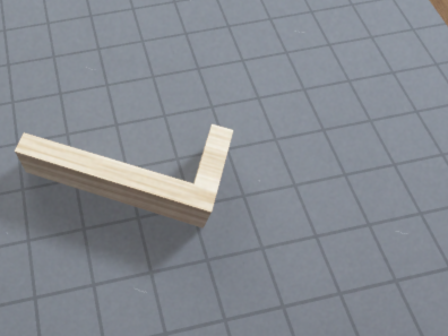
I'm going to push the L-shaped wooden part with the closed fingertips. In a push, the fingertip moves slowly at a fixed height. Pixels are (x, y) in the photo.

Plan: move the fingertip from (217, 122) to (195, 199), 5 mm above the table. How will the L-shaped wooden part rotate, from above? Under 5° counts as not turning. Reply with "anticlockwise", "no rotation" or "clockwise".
clockwise

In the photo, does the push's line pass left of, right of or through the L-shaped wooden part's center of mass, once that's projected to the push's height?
Right of it

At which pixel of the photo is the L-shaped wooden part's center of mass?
(139, 177)
